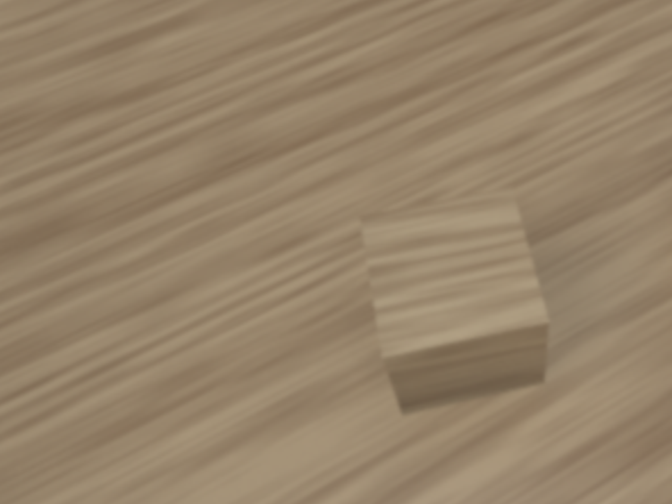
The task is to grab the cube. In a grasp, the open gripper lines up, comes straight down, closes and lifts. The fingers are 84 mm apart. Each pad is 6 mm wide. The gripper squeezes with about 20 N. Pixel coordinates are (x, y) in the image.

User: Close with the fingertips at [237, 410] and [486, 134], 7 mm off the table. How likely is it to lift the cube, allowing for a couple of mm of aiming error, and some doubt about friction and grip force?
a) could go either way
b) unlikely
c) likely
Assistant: b
